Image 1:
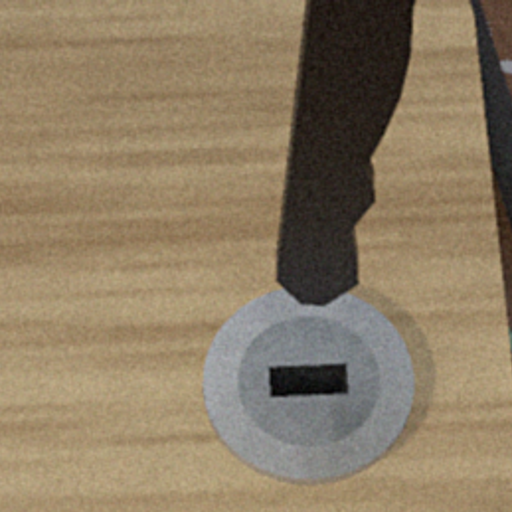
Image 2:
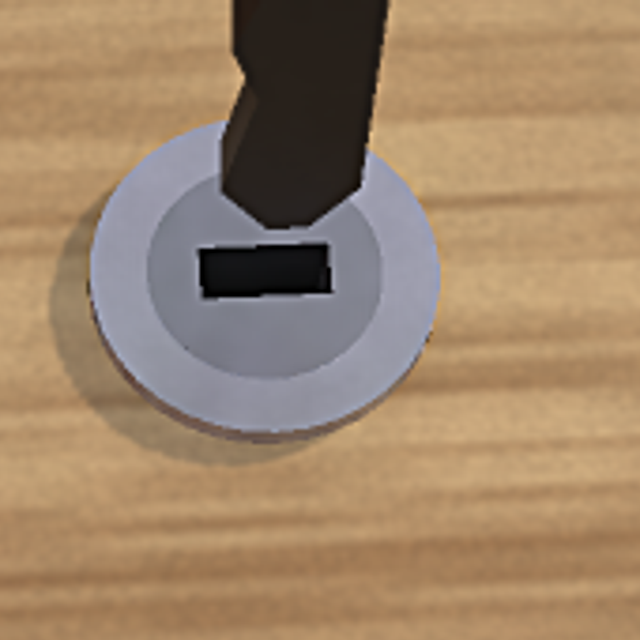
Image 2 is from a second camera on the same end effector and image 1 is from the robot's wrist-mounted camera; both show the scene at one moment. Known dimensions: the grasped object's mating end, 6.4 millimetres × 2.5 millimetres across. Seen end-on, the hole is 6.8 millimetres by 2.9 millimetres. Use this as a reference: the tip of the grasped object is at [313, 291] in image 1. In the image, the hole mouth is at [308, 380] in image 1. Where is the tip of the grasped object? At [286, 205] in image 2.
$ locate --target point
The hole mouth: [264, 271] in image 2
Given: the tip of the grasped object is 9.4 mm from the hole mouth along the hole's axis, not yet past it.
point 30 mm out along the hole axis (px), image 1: [334, 127]
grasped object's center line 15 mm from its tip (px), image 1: [337, 157]
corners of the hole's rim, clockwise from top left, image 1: [268, 366], [346, 363], [349, 394], [270, 397]
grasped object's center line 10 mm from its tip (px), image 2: [299, 62]
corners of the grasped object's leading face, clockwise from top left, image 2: [265, 182], [306, 181], [307, 228], [266, 229]
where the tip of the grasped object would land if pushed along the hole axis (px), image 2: [267, 313]
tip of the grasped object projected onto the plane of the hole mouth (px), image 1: [307, 355]
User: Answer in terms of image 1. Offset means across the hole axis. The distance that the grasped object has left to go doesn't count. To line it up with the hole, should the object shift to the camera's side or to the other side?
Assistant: the camera's side
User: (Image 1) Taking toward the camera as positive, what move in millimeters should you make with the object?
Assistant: 2 mm
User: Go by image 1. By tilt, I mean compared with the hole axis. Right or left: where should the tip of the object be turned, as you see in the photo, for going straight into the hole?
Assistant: right
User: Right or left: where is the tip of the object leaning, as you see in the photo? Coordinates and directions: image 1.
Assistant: left
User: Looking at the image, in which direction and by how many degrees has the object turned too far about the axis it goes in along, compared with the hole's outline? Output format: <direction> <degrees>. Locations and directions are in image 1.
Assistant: clockwise 3
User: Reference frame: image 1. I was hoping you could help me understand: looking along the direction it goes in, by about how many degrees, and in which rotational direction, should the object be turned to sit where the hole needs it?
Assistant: 3° counterclockwise
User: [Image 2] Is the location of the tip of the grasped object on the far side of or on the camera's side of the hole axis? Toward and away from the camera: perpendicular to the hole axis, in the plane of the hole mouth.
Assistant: camera's side
